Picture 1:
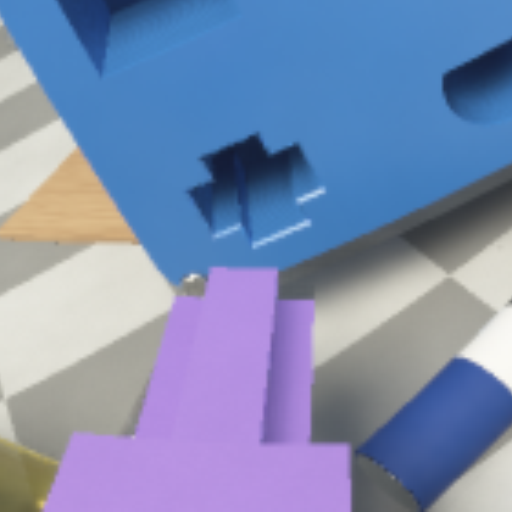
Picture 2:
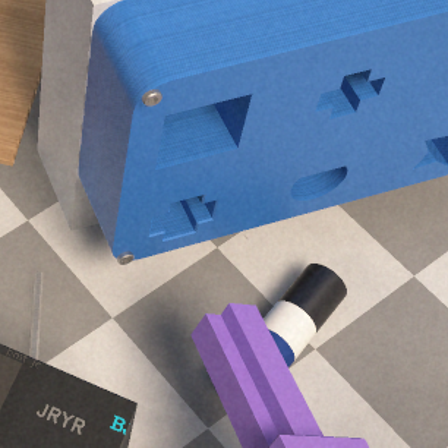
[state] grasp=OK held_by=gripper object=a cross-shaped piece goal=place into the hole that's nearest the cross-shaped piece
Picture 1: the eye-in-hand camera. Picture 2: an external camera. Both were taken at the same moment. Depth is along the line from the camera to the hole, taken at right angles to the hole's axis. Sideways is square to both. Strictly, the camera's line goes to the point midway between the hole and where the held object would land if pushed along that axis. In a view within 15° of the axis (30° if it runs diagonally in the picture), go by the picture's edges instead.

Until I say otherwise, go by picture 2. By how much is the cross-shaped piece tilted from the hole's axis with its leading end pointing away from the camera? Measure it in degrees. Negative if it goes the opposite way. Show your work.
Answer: If it were straight, the cross-shaped piece would be seen about 68° from end-on
It's seen about 57° from end-on
Its tail end leans 68 - 57 = 11° nearer to the camera, so its leading end points further from the camera
=> 11
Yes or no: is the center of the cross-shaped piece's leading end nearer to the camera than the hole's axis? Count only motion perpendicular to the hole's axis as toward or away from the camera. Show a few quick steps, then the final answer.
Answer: Picture 2: leading end at (226, 326), hole at (183, 218)
Picture 1: leading end at (244, 325), hole at (255, 192)
Let g be the gap along the axis, d the offset away from picture 2's camera, and s the offset to the right in picture 2
s ≈ -3.2 mm
In picture 2 it looks 39.3 mm out along the axis: 0.89 g + 0.46 d = 39.3
In picture 1 it looks -4.9 mm across the axis (right is positive): 0.63 d + 0.78 s = -4.9
Solving: g = 46.1 mm, d = -3.8 mm
=> yes
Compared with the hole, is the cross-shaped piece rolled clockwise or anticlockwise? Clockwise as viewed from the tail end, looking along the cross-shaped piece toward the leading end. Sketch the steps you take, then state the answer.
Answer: Across its leading end, its midline runs from (210, 348) to (242, 304)
Matched to the hole, that would run from (223, 347) to (228, 305)
So it's rolled about 25° clockwise
=> clockwise
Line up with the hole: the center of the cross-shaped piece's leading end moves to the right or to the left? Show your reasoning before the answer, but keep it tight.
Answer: Leading end at (226, 326), hole at (183, 218)
Gap along the axis ≈ 46.3 mm
Pushed straight in, it lands at (173, 217)
Its miss has a component of 8.6 px to the left
Scale that way ≈ 2.71 px/mm
Offset = 8.6 / 2.71 = 3.2 mm
=> right
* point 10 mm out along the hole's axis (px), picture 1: (258, 217)
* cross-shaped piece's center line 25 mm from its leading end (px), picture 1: (232, 405)
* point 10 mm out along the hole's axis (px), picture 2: (194, 240)
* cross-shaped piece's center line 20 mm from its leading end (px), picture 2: (249, 373)
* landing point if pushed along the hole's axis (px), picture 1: (231, 190)
